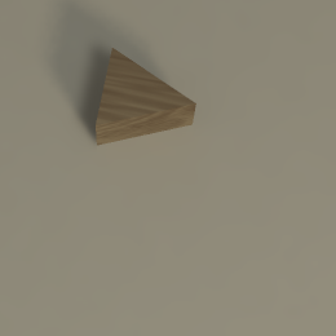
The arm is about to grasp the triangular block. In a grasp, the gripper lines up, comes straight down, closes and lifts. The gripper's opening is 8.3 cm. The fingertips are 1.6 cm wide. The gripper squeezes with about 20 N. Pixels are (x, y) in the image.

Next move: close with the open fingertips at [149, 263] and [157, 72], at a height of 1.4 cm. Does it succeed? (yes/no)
yes
